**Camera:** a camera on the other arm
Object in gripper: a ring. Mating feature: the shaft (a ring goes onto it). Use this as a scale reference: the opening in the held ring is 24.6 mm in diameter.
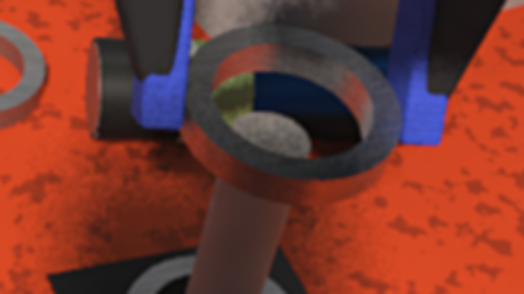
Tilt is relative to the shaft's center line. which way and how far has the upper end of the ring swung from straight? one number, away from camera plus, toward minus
-2°
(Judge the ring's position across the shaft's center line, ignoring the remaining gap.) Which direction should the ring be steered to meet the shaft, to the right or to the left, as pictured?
It should be steered to the left.
